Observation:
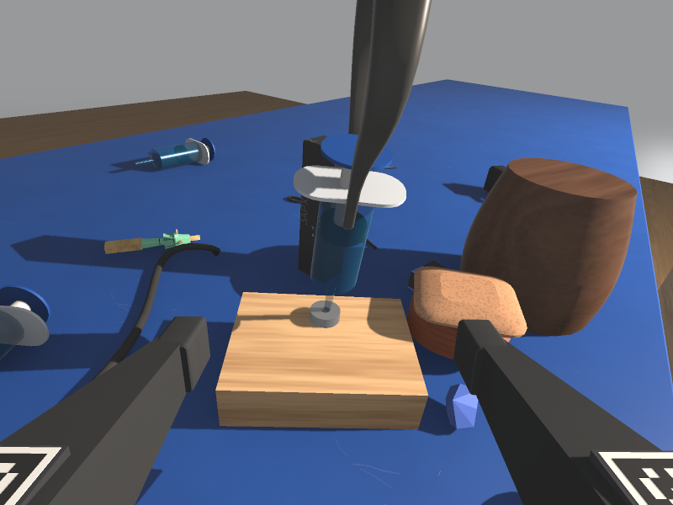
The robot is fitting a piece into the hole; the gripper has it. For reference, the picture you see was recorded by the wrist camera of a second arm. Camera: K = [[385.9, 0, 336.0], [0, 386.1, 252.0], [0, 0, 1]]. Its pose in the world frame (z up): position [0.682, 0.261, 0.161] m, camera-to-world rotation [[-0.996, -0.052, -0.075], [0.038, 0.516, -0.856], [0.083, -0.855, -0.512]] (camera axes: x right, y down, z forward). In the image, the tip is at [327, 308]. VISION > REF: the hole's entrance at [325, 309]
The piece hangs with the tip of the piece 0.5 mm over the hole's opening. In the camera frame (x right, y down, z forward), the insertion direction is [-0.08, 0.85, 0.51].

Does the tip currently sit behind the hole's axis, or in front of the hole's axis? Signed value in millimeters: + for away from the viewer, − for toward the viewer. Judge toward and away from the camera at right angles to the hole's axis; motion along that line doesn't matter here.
0.2

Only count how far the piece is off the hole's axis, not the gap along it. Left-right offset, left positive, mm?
-1.1 mm

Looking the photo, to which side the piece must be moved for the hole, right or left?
Left

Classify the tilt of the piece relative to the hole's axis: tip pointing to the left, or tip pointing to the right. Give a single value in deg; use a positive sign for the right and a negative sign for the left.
-3

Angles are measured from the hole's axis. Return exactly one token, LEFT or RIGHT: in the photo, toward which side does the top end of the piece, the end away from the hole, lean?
RIGHT

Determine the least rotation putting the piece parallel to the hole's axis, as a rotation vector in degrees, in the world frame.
[10, 3, 0]

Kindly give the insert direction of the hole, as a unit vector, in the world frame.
[0.00, 0.00, -1.00]

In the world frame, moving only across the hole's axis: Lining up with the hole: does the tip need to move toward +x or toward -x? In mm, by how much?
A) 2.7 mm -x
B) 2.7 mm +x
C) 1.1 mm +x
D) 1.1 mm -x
C

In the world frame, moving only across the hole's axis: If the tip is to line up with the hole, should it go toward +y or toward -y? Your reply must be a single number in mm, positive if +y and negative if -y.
0.1

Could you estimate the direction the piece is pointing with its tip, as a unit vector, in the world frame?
[0.05, -0.17, -0.98]

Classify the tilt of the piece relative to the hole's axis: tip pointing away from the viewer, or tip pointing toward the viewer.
Away

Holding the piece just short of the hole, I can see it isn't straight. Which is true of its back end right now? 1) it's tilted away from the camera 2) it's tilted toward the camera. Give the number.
2
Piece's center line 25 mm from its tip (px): [333, 275]
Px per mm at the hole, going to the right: 1.9
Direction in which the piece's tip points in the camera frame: [-0.14, 0.75, 0.64]
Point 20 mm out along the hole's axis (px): [328, 278]
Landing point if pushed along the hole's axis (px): [327, 309]
